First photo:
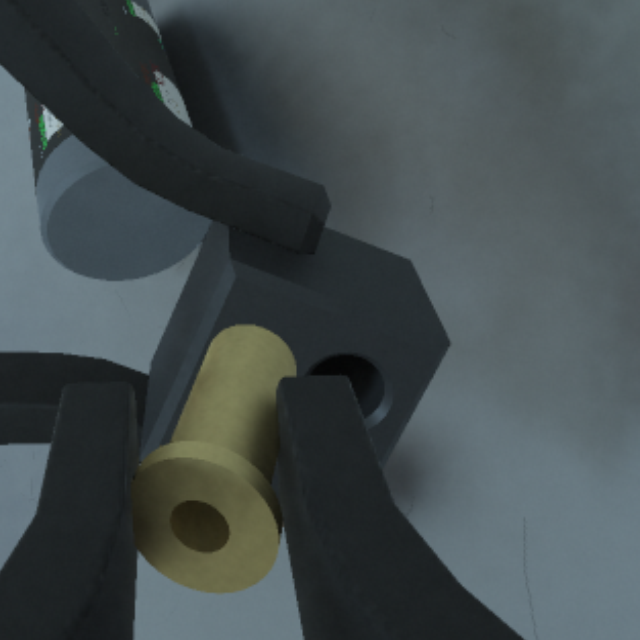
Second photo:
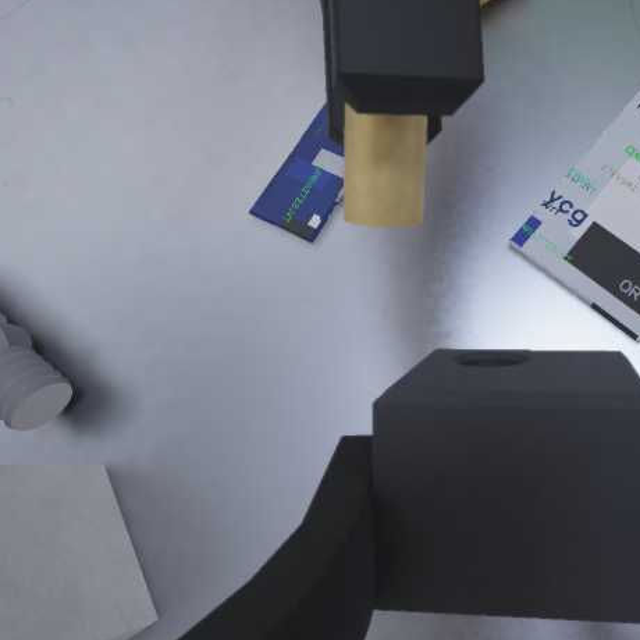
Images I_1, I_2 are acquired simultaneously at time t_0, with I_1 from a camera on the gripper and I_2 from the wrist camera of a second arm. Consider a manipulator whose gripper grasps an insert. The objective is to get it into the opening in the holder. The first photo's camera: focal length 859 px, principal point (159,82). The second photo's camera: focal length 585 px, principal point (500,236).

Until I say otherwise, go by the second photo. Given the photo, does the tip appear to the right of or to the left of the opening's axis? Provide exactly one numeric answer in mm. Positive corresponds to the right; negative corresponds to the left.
-13.9
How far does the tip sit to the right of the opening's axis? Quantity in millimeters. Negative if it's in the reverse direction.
-13.9
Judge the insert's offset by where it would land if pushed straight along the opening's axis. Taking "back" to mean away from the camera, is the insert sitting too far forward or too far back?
too far forward
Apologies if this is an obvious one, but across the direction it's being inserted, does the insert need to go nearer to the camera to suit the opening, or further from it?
further
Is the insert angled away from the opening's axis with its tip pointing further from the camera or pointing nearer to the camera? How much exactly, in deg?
13° further
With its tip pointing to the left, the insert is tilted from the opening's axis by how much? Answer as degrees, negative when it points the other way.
3
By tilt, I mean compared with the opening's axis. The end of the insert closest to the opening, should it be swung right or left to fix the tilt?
It should be swung right.
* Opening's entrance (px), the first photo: (346,393)
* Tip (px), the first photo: (251,365)
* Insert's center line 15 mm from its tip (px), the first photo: (220,462)
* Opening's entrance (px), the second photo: (489,358)
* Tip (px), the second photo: (383,220)
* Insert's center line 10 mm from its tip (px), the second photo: (386,135)
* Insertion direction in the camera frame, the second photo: [0.01, 1.00, -0.02]
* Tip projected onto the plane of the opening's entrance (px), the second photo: (384,386)
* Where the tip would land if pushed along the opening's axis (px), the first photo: (244,274)
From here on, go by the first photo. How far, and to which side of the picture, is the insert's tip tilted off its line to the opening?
13° to the right
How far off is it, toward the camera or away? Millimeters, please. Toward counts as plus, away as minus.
+18.8 mm
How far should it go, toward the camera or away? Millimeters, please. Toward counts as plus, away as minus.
-18.8 mm
